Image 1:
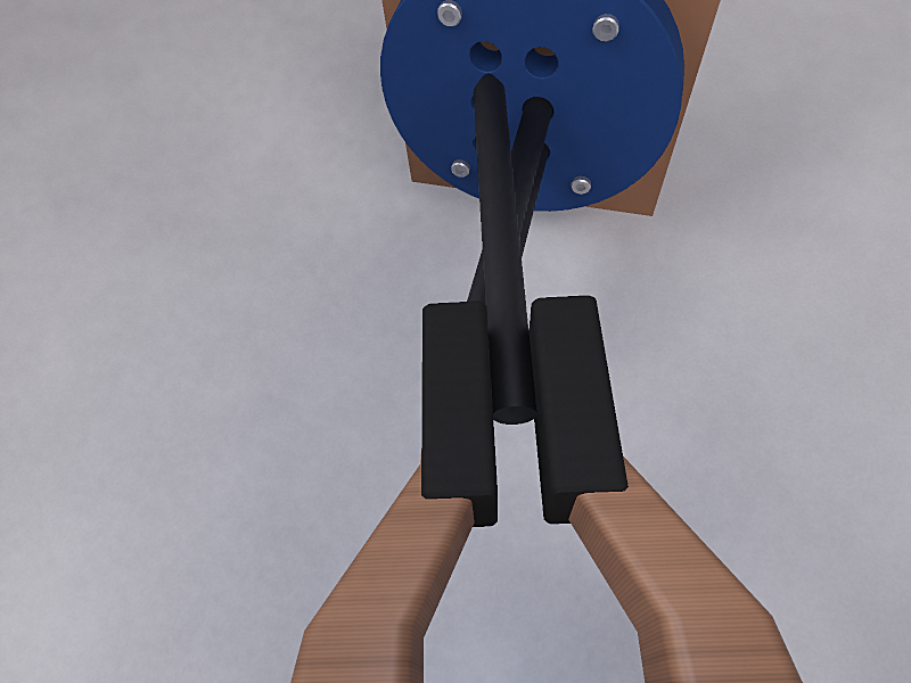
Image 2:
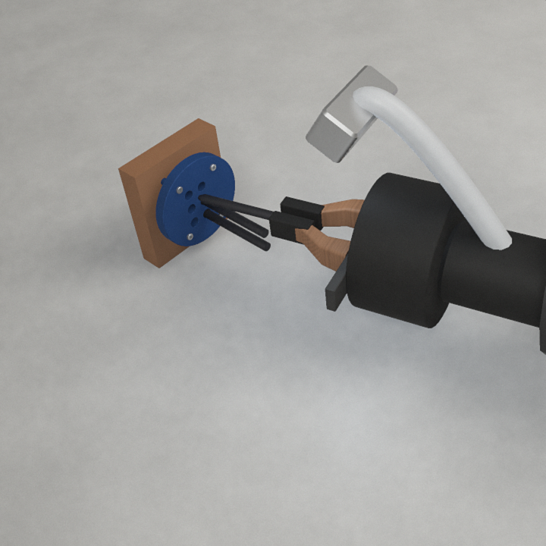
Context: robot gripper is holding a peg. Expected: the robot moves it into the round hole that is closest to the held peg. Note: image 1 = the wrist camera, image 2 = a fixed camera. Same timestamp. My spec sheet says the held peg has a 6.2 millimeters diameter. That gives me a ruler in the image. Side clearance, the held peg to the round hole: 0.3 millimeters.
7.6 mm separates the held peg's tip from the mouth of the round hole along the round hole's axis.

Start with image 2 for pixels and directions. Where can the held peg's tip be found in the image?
(199,197)
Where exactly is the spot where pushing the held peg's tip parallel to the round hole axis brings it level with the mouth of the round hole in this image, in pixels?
(191,193)
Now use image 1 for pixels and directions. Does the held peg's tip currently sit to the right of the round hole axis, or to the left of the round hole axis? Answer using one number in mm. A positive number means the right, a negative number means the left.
2
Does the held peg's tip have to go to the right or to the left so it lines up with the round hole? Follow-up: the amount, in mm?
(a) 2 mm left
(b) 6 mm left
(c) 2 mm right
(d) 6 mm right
a
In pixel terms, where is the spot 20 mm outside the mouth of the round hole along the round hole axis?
(462,122)
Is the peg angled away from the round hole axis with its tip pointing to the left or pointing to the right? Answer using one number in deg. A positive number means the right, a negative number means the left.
-15
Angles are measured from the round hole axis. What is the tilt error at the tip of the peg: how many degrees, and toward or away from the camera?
5° away from the camera
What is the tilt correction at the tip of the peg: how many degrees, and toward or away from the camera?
5° toward the camera
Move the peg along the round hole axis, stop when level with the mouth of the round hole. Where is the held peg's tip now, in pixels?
(496,56)
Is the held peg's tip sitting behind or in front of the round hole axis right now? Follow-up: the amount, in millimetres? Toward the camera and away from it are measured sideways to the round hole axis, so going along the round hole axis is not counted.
1 mm in front
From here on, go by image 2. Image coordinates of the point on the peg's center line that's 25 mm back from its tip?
(231,205)
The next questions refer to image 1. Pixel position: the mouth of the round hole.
(485,57)
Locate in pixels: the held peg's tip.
(488,79)
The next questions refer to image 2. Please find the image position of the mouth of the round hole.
(189,195)
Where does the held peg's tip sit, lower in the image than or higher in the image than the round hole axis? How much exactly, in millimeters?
2 mm higher
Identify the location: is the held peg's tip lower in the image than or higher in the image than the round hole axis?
higher
